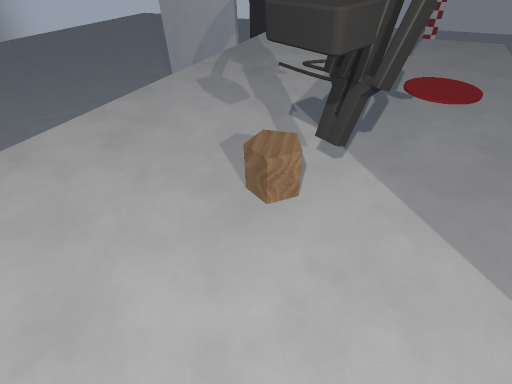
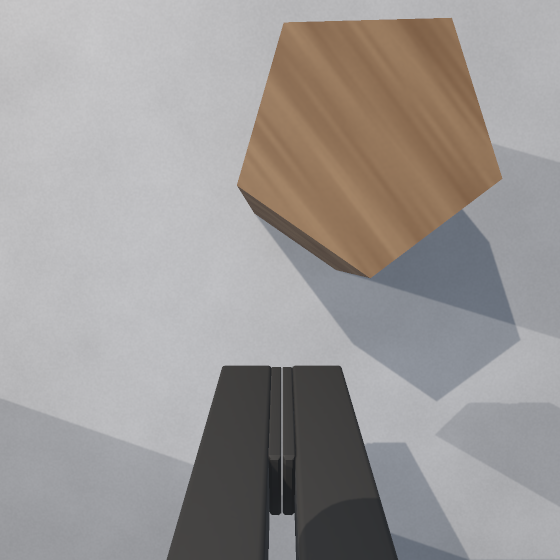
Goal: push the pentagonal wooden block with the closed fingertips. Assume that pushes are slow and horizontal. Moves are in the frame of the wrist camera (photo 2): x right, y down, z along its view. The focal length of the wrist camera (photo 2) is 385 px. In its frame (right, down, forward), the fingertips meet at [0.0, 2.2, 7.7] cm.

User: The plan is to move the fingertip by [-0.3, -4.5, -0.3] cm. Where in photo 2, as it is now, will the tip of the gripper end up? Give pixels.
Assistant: [266, 163]

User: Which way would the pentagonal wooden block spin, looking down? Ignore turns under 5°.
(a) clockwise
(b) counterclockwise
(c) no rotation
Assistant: a
